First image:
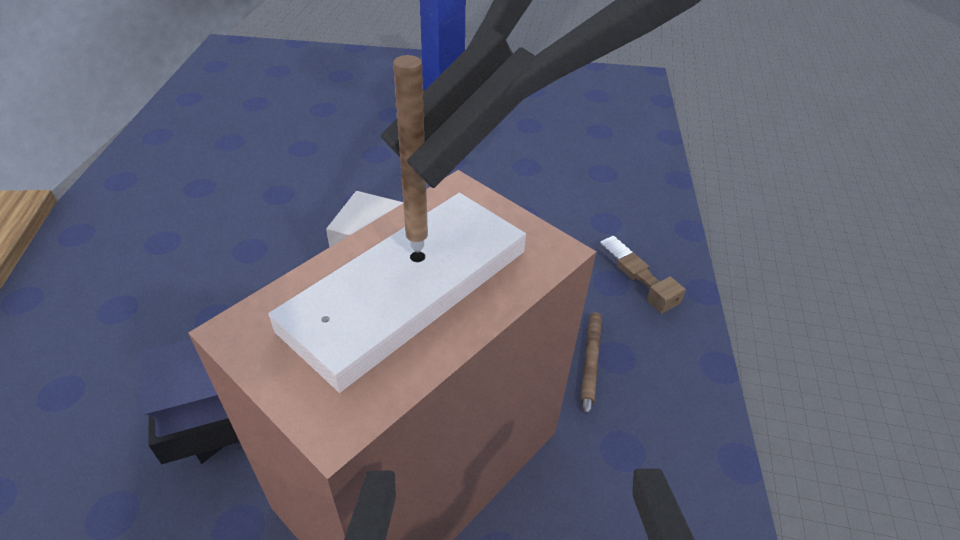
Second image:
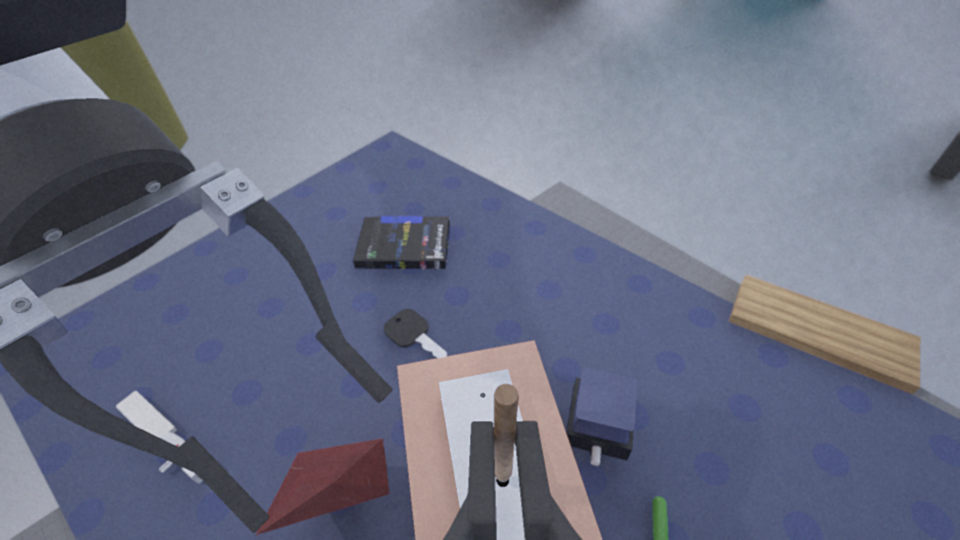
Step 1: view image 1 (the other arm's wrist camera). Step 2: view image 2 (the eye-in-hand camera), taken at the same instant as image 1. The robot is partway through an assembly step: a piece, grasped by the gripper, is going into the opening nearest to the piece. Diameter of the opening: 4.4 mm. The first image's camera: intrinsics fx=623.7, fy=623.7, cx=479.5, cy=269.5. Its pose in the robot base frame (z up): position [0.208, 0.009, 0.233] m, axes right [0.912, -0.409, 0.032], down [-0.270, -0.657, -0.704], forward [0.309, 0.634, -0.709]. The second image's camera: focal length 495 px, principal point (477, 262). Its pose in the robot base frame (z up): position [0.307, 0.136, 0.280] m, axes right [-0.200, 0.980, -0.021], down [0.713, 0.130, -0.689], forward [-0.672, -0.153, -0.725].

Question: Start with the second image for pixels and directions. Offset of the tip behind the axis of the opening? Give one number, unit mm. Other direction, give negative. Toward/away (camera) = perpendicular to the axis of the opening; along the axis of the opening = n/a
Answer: 0
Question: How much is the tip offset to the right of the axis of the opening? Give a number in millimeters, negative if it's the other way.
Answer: 0
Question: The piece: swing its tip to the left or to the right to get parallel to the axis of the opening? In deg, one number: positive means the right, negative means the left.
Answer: 0
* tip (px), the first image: (417, 250)
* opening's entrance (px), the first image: (417, 256)
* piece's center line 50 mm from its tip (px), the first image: (408, 83)
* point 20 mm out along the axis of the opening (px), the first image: (414, 200)
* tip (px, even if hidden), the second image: (502, 478)
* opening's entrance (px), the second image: (502, 480)
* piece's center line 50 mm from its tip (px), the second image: (505, 404)
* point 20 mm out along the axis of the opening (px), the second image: (503, 456)
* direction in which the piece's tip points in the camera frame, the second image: [0.02, 0.69, 0.72]
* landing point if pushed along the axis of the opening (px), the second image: (502, 480)
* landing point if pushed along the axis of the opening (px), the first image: (418, 256)
